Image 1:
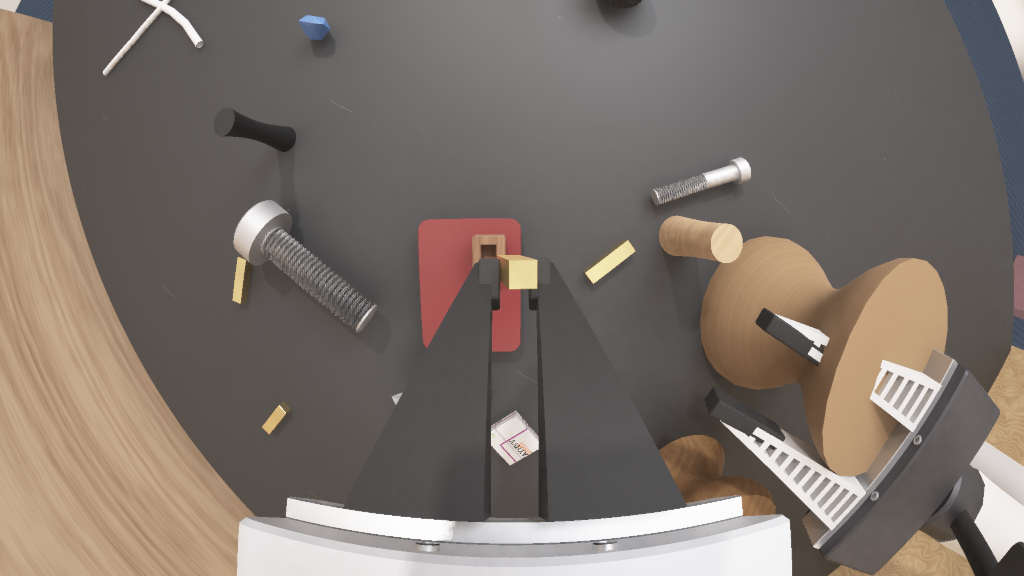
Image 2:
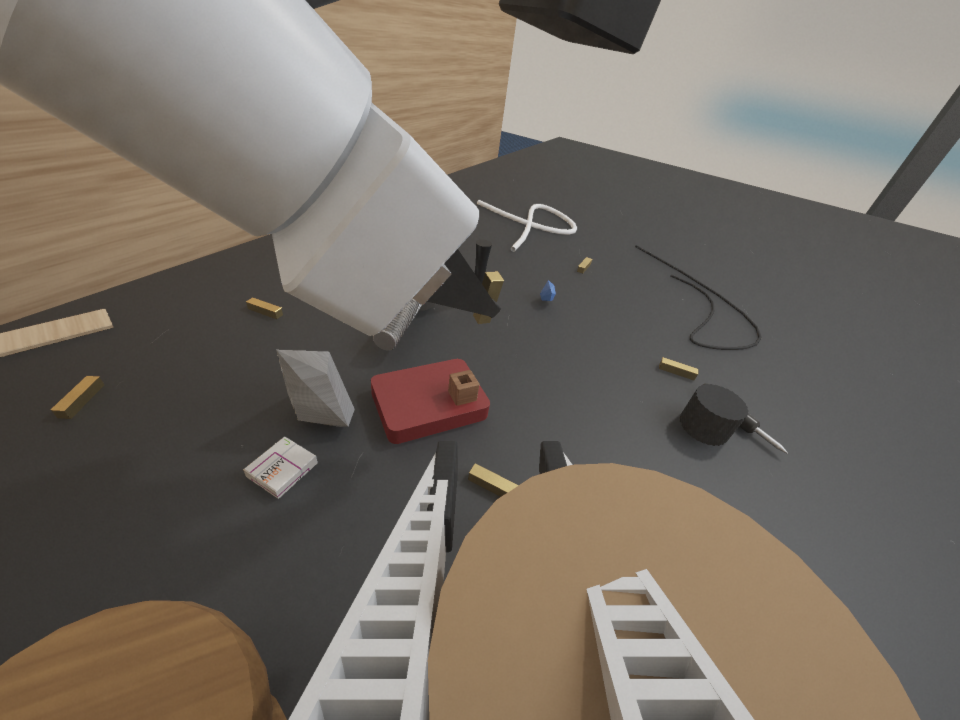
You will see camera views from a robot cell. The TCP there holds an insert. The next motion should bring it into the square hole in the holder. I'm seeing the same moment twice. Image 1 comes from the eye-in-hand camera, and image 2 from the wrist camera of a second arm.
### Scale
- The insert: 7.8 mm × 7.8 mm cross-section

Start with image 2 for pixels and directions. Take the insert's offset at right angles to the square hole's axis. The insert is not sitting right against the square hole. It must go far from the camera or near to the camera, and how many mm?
Far from the camera, by 9 mm.
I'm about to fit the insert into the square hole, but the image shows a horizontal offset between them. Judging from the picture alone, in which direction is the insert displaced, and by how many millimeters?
Right, 5 mm.
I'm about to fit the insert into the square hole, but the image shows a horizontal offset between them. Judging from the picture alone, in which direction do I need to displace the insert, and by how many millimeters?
Left, 5 mm.
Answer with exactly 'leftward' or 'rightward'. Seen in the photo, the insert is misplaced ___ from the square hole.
rightward
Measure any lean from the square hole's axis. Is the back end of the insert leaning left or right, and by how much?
Right, 7°
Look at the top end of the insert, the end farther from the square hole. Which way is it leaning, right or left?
Right
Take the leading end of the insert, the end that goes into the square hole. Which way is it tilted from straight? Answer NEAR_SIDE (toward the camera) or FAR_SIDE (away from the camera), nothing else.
FAR_SIDE
